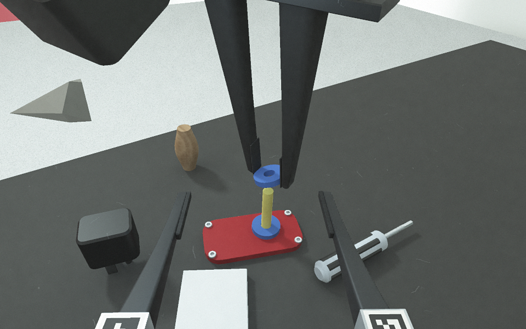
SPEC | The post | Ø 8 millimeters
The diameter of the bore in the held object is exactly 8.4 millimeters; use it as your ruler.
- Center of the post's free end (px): (268, 190)
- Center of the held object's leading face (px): (270, 178)
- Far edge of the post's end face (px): (268, 187)
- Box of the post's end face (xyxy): [262, 187, 273, 194]
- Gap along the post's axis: 11.6 mm
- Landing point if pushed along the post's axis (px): (269, 190)
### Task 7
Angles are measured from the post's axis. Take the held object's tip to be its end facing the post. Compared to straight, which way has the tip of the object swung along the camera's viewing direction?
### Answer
Toward the camera
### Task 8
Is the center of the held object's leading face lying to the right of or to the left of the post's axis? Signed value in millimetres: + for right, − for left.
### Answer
1.2
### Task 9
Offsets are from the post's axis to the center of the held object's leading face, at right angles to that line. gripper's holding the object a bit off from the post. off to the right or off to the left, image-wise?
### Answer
to the right
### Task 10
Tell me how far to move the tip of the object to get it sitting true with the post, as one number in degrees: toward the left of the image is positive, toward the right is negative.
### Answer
15°
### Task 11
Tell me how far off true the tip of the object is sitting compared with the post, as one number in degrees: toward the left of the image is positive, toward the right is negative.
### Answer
-15°
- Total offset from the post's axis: 1.4 mm
